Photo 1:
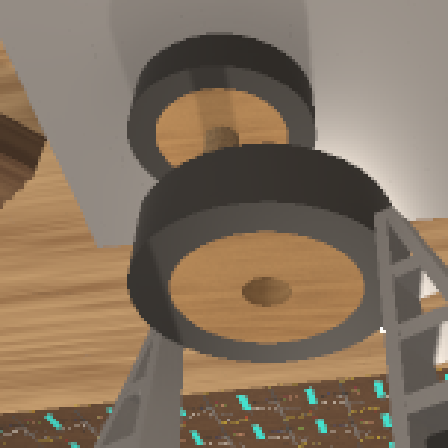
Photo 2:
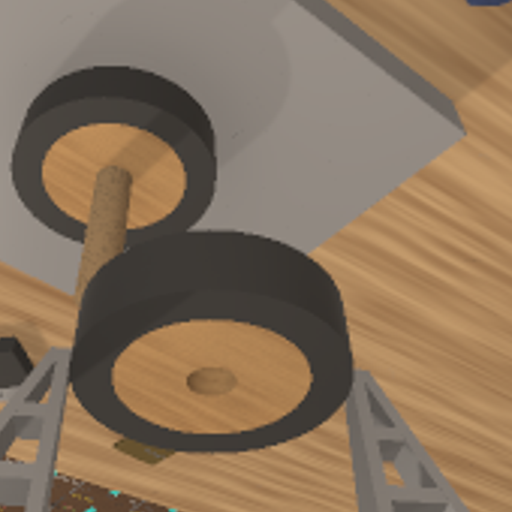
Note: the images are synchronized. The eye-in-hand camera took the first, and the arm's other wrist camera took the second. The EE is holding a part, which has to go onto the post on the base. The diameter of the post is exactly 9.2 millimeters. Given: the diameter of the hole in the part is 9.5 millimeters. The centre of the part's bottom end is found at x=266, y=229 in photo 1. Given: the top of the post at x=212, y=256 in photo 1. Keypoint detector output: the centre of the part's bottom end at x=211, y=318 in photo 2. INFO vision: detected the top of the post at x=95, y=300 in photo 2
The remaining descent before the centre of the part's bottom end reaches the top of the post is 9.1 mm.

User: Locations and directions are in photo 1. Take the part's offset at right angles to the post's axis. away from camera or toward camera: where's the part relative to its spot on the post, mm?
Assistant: toward camera, 23 mm

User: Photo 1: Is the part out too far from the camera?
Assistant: No
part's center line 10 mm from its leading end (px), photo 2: x=211, y=362
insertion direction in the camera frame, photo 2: [0.00, -0.61, 0.79]
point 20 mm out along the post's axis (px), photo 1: x=206, y=338

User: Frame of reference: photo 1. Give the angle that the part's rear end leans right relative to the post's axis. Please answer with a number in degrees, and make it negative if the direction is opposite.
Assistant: 0
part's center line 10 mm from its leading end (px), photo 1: x=266, y=272
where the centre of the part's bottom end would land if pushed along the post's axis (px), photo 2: x=211, y=282
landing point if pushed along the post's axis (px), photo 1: x=267, y=194
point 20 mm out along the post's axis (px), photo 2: x=82, y=384

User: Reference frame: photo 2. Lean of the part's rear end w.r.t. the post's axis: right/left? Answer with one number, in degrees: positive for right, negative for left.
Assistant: 0
